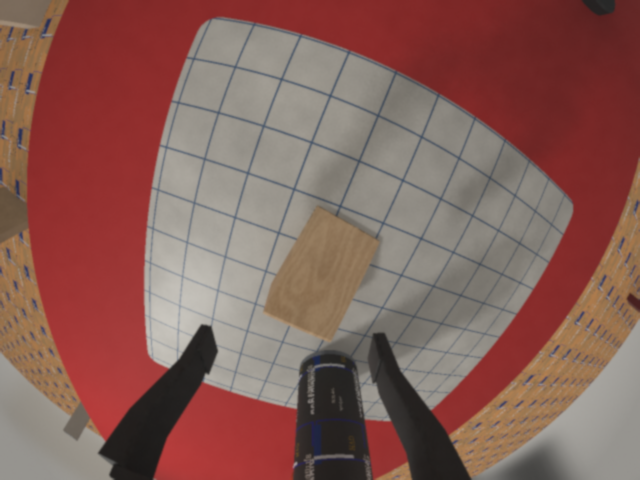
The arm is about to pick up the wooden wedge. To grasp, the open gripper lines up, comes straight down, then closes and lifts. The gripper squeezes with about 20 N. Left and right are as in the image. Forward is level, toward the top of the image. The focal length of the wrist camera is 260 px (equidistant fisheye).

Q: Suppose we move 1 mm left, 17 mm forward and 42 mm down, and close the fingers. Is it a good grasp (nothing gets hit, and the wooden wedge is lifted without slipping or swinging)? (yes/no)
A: no

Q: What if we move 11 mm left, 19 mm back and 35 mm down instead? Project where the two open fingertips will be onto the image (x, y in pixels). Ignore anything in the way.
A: (222, 323) and (342, 329)

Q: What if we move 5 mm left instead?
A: (206, 337) and (359, 346)
